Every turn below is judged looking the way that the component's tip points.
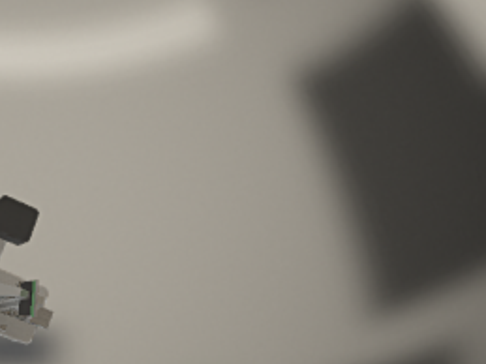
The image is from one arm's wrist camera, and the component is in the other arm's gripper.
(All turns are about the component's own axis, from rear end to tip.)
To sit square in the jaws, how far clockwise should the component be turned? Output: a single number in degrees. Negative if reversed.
-17
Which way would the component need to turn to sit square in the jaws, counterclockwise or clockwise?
counterclockwise
